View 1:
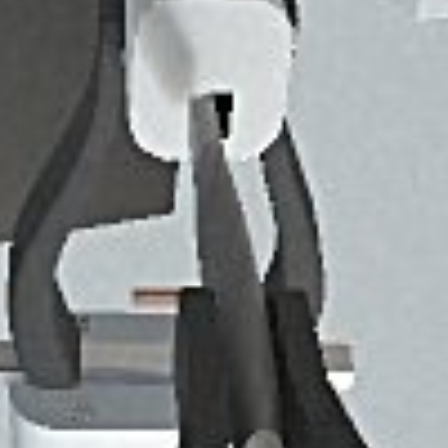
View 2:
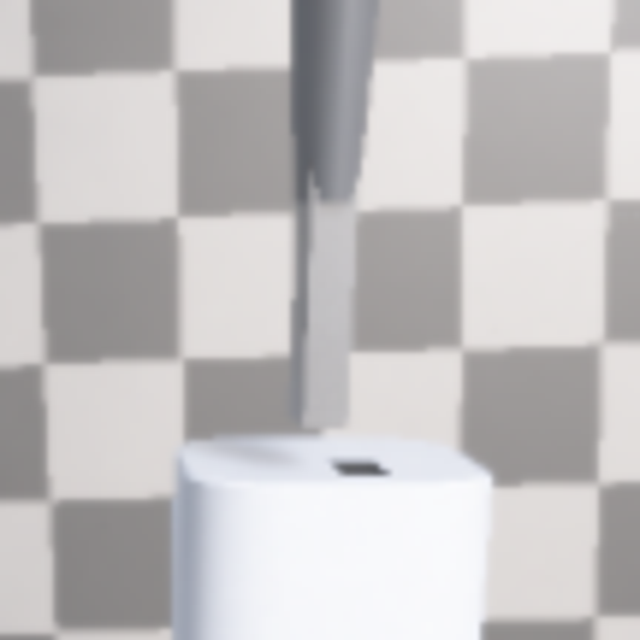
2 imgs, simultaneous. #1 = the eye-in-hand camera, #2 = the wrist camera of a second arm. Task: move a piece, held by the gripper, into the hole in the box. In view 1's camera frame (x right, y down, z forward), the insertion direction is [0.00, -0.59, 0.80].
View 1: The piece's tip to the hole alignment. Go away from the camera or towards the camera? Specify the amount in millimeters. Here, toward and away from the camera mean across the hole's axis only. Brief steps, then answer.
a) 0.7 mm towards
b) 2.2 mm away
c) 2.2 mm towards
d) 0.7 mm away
View 1: tip at (200, 116), hole at (219, 115)
View 2: tip at (316, 422), hole at (360, 468)
Let g be the gap along the axis, d the offset away from view 1's camera, and s the offset to the right in view 1
s ≈ -2.9 mm
In view 1 it looks -0.4 mm out along the axis: 0.46 g + 0.89 d + 0.01 s = -0.4
In view 2 it looks 3.5 mm out along the axis: 0.99 g - 0.14 d + 0.06 s = 3.5
Solving: g = 3.4 mm, d = -2.2 mm
Final answer: b
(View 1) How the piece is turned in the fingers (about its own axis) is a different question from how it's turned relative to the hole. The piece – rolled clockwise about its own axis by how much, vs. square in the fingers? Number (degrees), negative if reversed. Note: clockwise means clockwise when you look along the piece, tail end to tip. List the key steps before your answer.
Across its tip, its midline runs from (188, 117) to (211, 116)
Square in the fingers, that would run from (188, 116) to (211, 117)
So it's rolled about 2° counterclockwise
Final answer: -2
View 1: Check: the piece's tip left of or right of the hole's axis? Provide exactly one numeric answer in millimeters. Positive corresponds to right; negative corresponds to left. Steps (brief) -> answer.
Tip at (200, 116), hole at (219, 115)
Gap along the axis ≈ 3.5 mm
Pushed straight in, it lands at (198, 106)
Its miss has a component of 19.1 px left
Scale that way ≈ 6.57 px/mm
Offset = 19.1 / 6.57 = 2.9 mm
Final answer: -2.9
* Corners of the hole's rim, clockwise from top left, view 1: (209, 91), (233, 92), (229, 138), (205, 137)
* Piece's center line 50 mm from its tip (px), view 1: (234, 308)
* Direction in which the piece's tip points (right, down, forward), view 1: [0.00, -0.59, 0.80]
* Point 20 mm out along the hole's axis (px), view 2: (372, 207)
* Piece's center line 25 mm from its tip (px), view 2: (330, 91)
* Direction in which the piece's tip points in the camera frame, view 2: [0.00, 0.96, 0.27]
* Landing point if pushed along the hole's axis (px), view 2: (315, 466)
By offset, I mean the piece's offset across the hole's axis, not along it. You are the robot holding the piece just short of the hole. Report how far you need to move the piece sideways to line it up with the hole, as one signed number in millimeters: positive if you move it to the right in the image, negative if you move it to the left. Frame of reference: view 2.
+3.5 mm
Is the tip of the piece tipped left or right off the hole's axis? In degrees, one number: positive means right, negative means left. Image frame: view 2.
0
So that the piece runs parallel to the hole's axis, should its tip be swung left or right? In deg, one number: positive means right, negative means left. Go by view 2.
0
